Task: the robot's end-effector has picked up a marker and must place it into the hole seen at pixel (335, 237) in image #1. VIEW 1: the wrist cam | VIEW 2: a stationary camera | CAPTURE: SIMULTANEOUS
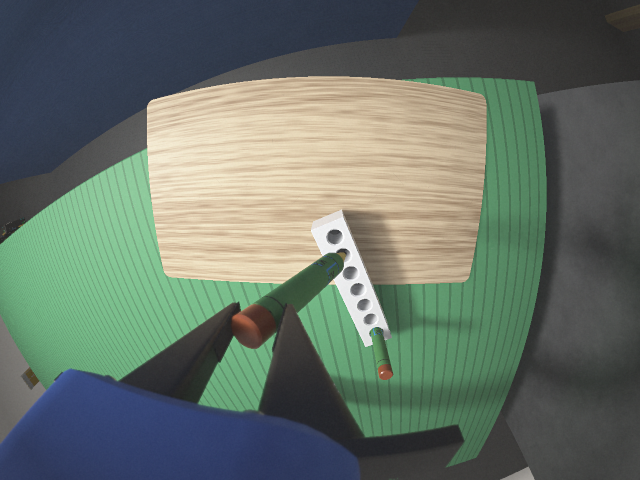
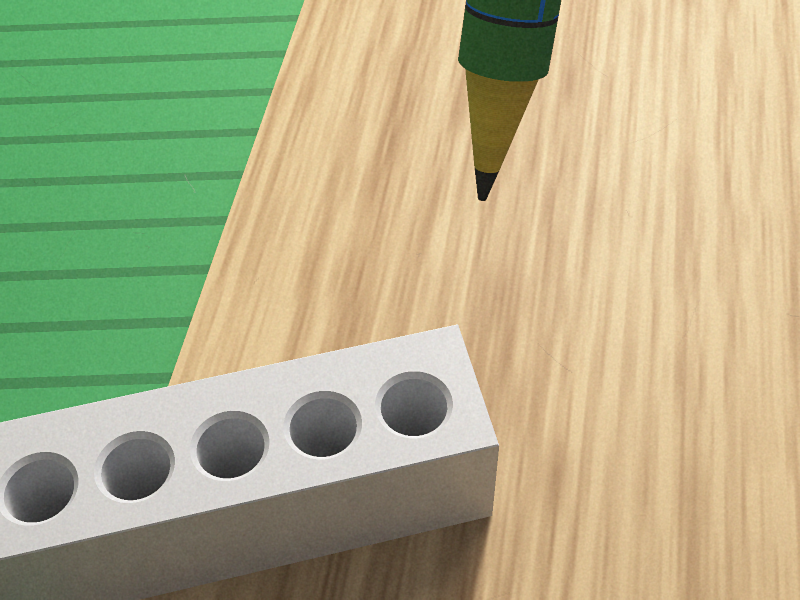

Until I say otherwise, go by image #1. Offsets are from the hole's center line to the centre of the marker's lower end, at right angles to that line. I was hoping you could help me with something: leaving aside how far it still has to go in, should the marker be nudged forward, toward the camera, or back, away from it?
back
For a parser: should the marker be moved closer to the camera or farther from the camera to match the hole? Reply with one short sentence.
It should be moved farther from the camera.
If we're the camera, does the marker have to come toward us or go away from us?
away from us
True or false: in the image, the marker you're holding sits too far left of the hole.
False
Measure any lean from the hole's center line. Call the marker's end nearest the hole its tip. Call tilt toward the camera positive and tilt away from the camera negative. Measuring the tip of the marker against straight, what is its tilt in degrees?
-6°
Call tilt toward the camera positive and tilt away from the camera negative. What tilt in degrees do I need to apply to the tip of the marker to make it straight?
+6°
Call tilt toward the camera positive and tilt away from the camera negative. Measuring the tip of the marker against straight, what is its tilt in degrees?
-6°
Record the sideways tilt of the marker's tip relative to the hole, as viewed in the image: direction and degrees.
Right, 22°
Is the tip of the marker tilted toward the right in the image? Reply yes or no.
yes
